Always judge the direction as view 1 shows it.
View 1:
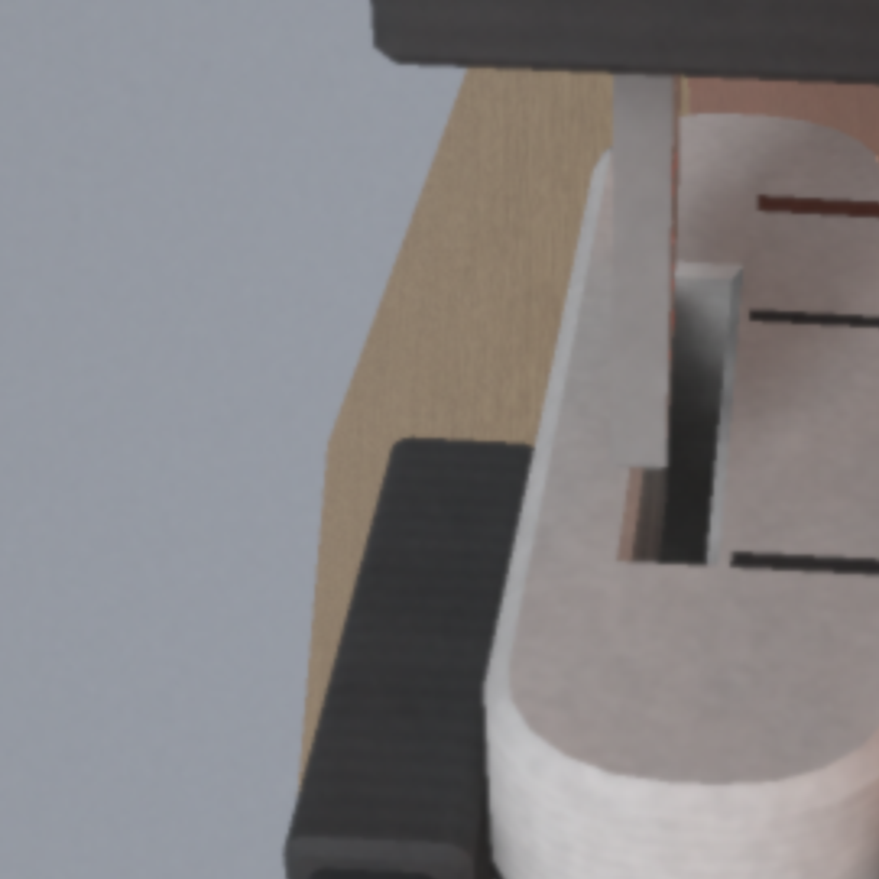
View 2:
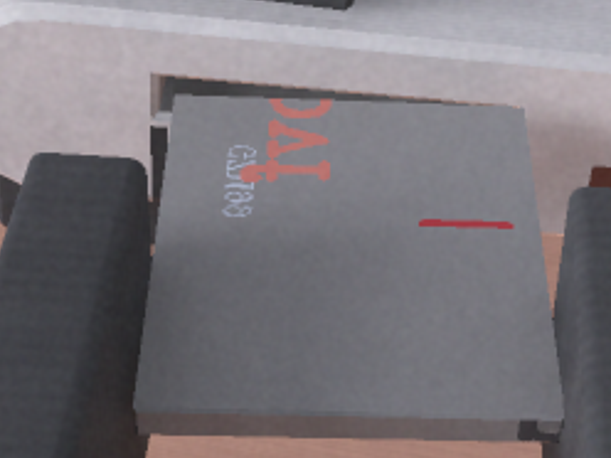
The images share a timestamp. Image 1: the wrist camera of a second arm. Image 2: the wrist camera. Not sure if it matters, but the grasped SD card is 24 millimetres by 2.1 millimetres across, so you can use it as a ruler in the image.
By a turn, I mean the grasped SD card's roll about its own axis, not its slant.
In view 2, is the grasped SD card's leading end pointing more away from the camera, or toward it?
Away
